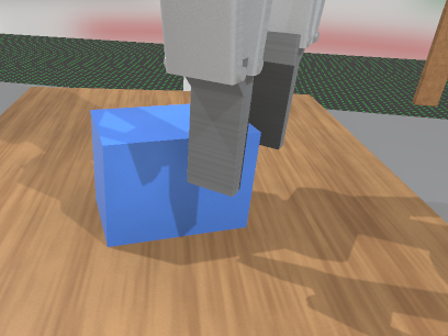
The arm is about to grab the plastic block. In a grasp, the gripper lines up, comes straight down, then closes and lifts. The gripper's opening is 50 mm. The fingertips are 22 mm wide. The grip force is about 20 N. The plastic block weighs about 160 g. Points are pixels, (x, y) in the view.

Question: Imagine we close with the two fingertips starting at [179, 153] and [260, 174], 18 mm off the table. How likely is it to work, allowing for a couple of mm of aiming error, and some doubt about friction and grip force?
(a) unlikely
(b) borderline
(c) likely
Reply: a
